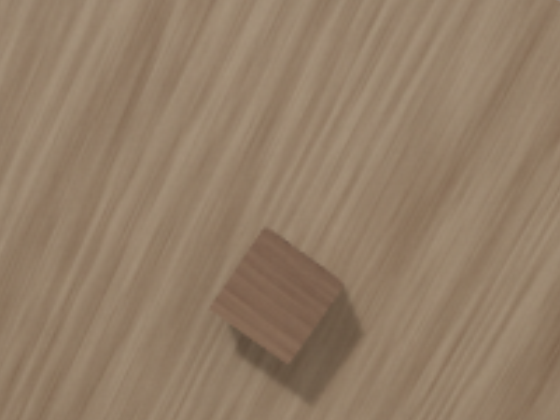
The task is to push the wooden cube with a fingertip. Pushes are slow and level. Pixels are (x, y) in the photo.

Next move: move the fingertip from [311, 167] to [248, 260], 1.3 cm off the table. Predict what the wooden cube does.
It slides, and turns counterclockwise by about 30° (seen from above).
